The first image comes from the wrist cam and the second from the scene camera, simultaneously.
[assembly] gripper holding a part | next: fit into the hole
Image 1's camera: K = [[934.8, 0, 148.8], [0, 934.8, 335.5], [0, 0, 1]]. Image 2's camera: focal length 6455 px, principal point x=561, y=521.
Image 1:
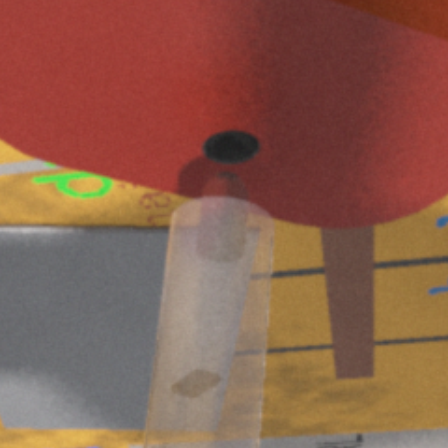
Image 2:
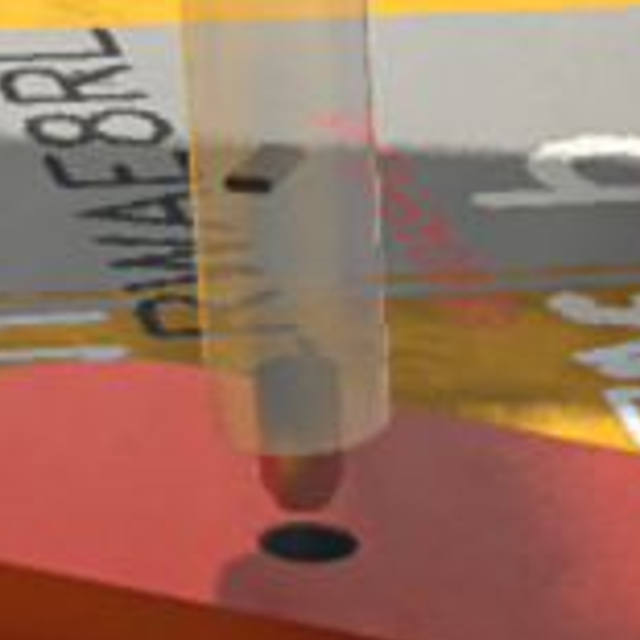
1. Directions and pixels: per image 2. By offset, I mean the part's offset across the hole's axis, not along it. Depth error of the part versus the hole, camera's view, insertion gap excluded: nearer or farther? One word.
nearer
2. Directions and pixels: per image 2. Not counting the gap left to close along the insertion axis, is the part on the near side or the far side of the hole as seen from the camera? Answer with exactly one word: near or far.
near
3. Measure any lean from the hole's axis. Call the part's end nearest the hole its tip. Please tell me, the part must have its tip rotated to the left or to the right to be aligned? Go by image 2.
To the left.
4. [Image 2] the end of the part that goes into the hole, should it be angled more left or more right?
left
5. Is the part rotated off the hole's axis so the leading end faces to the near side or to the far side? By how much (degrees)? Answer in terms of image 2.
far side, 1 deg
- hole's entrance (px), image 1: x=231, y=147
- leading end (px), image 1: x=226, y=180
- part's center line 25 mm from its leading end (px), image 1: x=204, y=410
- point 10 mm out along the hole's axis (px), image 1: x=233, y=232
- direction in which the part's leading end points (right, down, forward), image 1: [0.11, -0.91, 0.40]
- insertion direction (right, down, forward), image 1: [0.01, -0.91, 0.41]
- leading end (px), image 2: x=303, y=502
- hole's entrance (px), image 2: x=307, y=542
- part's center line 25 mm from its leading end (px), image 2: x=278, y=95
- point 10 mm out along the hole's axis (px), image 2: x=316, y=382
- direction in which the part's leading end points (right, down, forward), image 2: [0.04, 0.91, 0.42]
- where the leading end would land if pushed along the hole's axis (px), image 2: x=301, y=551
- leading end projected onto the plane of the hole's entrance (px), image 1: x=226, y=155
